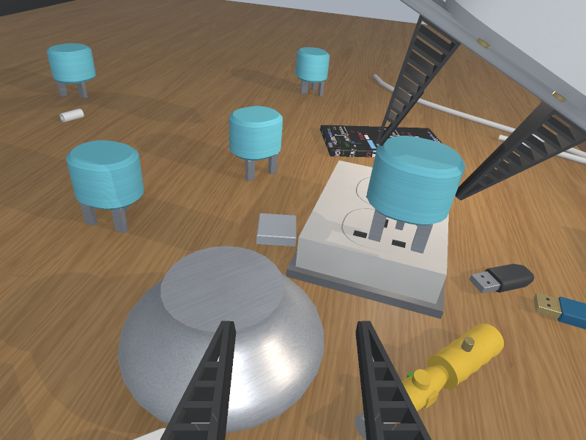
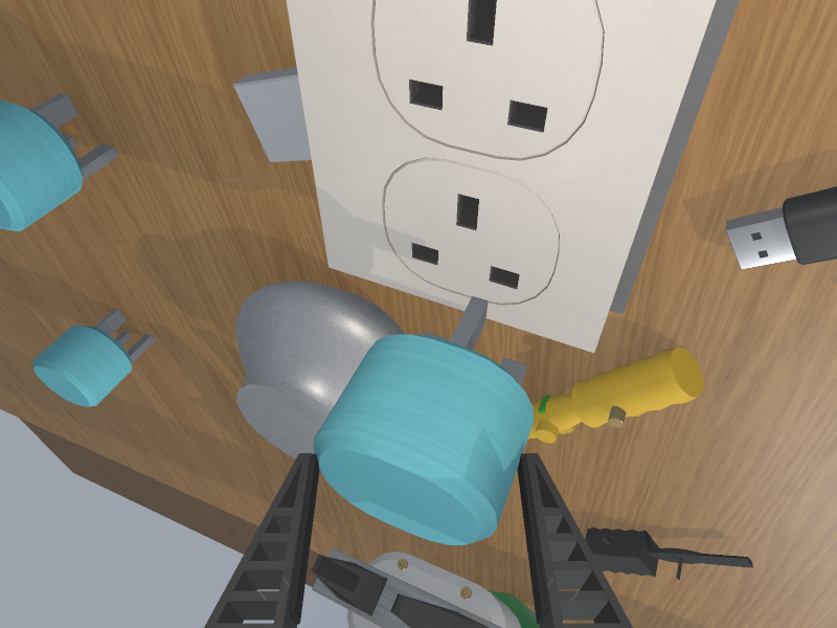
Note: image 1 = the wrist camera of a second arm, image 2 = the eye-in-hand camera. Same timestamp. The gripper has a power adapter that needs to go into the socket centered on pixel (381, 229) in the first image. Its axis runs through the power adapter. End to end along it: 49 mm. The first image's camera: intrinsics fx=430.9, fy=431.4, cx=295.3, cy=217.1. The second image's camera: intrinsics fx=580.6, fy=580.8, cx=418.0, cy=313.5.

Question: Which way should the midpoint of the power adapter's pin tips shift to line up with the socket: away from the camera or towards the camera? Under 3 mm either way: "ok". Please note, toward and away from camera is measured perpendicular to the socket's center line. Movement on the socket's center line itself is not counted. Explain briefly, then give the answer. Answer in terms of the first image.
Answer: The first image: tip at (397, 233), socket at (381, 229)
The second image: tip at (477, 328), socket at (465, 237)
Let g be the gap along the axis, d the offset away from the first image's camera, and s the offset to the right in the first image
s ≈ 9.1 mm
In the first image it looks -0.2 mm out along the axis: 0.83 g + 0.56 d - 0.01 s = -0.2
In the second image it looks 17.7 mm out along the axis: 0.68 g - 0.68 d - 0.26 s = 17.7
Solving: g = 11.8 mm, d = -17.7 mm
So: Away
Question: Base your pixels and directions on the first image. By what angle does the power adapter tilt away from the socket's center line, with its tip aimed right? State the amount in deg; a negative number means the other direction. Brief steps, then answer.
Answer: Tip at (397, 233)
30 mm back along its center line: (411, 186)
If it were straight, that would be at (410, 185)
The difference has a component of 1.3 px right
At about 2.1 px/mm, that's 1.3 / 2.1 = 0.6 mm
Its rear end leans asin(0.6 / 30) = 1° that way, so its tip points left
So: -1
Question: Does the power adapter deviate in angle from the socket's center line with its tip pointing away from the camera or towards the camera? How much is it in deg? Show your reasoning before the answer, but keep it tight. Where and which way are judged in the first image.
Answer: If it were straight, the power adapter would be seen about 56° from end-on
It's seen about 54° from end-on
Its rear end leans 56 - 54 = 2° towards the camera, so its tip points away from the camera
So: Away, 2°
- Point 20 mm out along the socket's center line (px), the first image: (388, 200)
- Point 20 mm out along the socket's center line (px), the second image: (433, 288)
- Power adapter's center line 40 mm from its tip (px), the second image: (413, 461)
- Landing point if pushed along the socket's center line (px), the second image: (493, 297)
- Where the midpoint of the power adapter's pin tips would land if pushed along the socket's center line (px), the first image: (393, 251)
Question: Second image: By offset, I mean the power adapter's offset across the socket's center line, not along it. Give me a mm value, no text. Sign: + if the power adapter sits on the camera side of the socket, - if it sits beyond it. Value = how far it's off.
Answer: -14.2
